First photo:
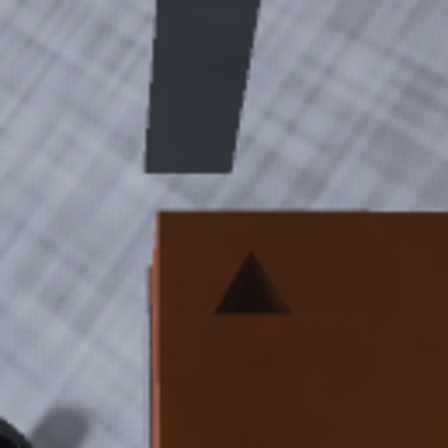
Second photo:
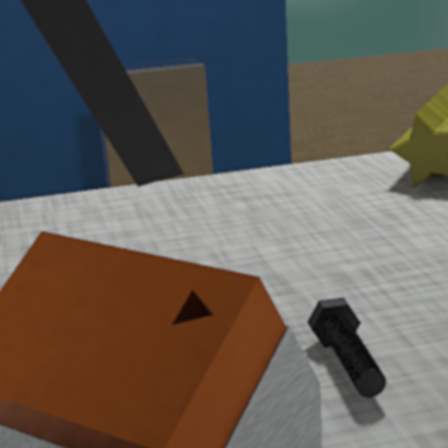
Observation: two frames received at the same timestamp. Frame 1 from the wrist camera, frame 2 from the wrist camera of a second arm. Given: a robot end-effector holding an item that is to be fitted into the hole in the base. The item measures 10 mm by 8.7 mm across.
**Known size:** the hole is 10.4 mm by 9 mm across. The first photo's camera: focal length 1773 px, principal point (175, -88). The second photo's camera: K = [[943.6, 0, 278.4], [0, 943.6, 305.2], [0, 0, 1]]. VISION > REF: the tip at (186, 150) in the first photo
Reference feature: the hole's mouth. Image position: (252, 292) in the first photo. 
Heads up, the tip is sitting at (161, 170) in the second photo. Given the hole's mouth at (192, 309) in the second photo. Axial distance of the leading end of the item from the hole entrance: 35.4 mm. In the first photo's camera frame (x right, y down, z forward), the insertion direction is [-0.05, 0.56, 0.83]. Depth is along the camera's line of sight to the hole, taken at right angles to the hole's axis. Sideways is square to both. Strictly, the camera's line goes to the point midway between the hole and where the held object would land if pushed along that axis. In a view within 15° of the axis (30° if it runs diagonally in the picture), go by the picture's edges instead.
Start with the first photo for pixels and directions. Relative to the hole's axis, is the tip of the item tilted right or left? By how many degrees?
0°
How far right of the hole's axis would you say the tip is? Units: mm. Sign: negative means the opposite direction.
-10.7
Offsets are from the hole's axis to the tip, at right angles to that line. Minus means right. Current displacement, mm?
10.7 mm
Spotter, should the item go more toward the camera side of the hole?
Yes
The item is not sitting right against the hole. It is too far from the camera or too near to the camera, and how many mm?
Too far from the camera, by 0.9 mm.
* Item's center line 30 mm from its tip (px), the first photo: (203, 16)
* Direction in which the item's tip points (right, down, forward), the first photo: [-0.05, 0.56, 0.83]
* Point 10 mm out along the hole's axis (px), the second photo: (175, 283)
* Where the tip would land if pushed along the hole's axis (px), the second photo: (223, 276)
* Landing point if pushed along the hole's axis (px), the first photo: (172, 271)
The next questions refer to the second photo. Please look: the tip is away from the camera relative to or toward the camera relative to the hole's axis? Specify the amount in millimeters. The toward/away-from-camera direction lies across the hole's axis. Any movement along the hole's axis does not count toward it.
Away, 3.8 mm
